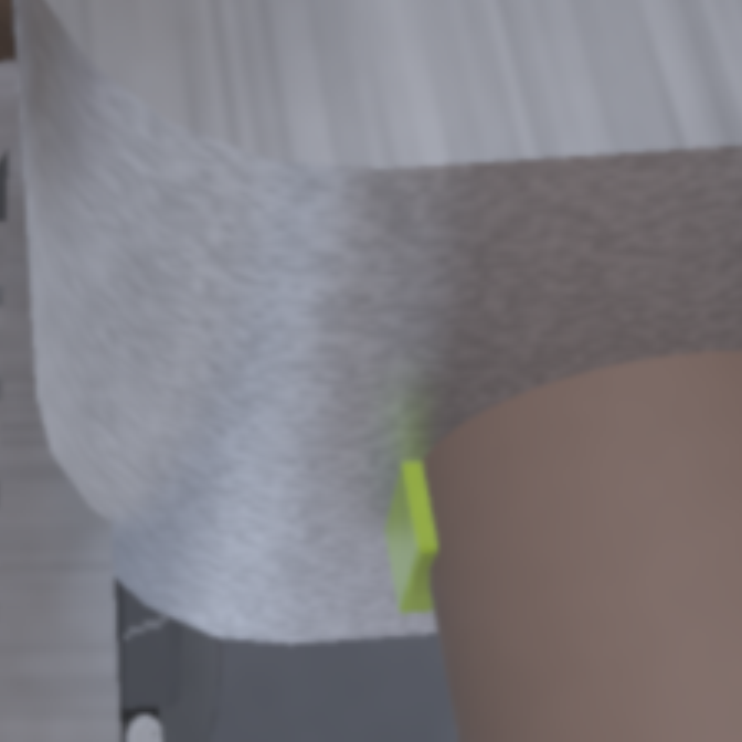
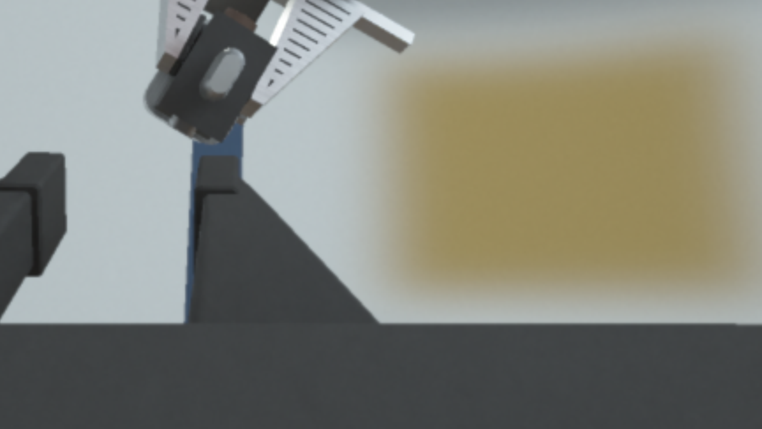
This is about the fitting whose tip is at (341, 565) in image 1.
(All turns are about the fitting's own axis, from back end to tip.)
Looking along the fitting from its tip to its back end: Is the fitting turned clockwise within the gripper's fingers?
yes
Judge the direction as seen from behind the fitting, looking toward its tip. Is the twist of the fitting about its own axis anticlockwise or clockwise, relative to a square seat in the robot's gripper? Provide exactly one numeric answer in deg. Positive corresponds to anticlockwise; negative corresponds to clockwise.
3.1
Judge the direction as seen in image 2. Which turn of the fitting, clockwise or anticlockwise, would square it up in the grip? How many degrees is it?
3.1° anticlockwise
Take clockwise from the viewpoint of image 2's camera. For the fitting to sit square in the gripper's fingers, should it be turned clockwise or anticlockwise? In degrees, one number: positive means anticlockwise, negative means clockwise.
3.1
